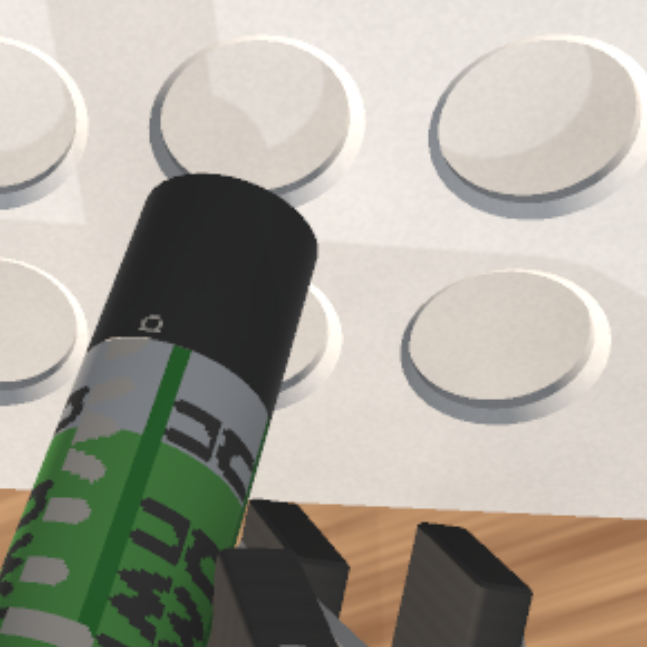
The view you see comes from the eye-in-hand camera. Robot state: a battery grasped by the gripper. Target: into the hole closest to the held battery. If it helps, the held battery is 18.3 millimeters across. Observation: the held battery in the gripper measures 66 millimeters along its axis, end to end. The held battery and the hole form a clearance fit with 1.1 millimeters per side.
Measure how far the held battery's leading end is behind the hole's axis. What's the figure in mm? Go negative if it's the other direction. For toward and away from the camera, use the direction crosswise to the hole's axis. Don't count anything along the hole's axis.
4.4
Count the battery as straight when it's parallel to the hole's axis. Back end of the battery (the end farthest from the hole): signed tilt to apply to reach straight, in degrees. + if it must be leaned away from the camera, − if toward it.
-14°
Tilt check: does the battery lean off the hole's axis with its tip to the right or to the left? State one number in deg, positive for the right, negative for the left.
22
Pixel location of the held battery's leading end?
(229, 229)
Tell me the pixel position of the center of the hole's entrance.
(255, 128)
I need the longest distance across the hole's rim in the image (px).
191 px
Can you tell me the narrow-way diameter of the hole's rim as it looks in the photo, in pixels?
158 px
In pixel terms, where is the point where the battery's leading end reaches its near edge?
(210, 170)
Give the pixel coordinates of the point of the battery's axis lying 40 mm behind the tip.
(112, 575)
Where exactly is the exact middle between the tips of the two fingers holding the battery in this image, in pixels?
(66, 623)
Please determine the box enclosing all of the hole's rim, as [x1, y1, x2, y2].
[161, 46, 352, 204]
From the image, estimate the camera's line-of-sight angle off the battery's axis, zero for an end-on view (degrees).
53 degrees
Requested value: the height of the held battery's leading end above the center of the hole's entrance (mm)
12.3 mm
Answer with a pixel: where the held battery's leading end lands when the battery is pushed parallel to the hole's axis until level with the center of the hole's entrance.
(220, 167)
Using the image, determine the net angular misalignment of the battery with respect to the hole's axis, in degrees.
26 degrees
